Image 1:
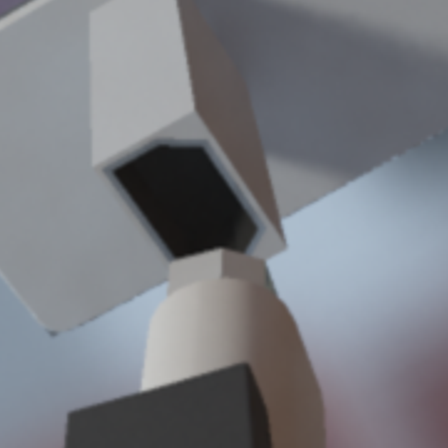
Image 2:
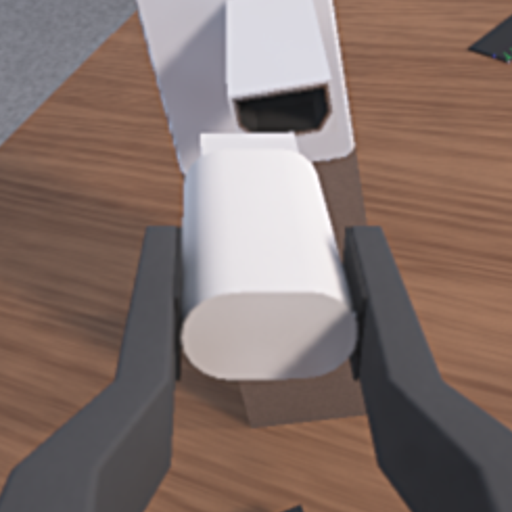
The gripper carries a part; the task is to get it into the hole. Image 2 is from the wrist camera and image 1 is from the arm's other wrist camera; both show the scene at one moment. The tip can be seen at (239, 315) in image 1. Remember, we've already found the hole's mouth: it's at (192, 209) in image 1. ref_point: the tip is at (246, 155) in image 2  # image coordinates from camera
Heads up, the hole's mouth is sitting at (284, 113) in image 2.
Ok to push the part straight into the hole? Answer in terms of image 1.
No. Swing the part's rear end 6.8° right, pivoting on its tip. Turn it 11.5° counterclockwise, as seen from its rear end. Shift the part 4 mm left and 8 mm closer to the camera. Then push it straight in.

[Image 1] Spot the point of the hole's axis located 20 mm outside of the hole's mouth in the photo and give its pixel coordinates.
(205, 302)

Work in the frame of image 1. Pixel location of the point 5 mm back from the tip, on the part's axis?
(238, 340)

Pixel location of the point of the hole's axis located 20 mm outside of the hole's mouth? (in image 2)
(291, 172)

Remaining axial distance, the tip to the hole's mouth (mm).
12 mm

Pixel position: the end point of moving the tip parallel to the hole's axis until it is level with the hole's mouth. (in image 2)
(245, 120)

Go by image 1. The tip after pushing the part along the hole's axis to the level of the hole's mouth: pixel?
(229, 259)

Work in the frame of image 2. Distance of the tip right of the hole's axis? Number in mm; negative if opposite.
-9

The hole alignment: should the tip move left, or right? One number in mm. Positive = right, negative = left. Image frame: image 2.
+9

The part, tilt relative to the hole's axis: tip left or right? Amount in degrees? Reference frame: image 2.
Left, 2.8°

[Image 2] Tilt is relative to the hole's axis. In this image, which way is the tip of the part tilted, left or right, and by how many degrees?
Left, 2.8 degrees
